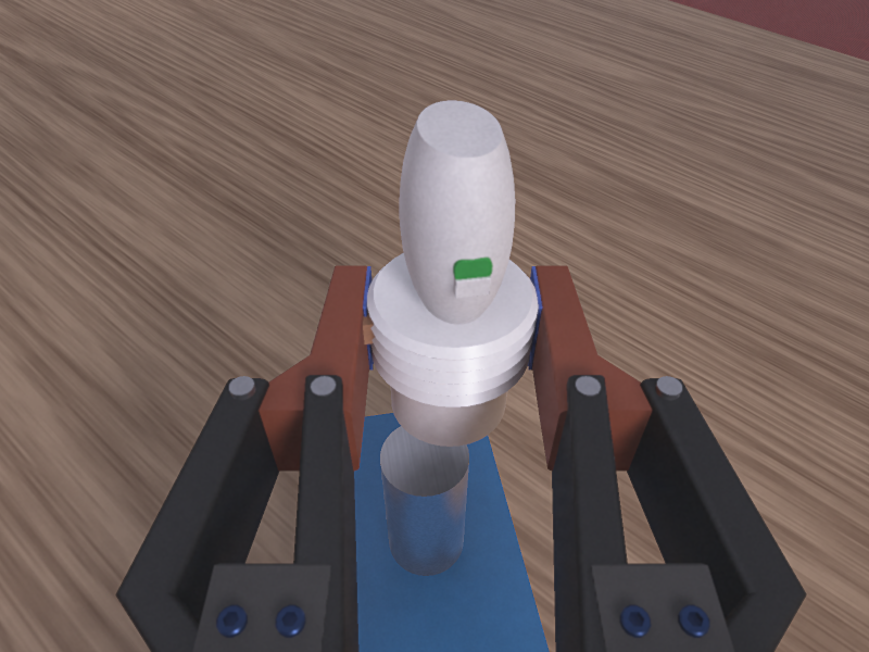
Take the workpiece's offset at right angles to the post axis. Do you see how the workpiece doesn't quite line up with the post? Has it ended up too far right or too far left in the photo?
It's ended up too far right.
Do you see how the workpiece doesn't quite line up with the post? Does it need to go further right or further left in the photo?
It needs to go further left.
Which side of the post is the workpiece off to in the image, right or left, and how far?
Right, 6.3 mm
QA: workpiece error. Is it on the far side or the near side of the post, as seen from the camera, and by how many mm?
Far side, 3.7 mm
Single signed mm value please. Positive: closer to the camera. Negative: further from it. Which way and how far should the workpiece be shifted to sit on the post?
3.7
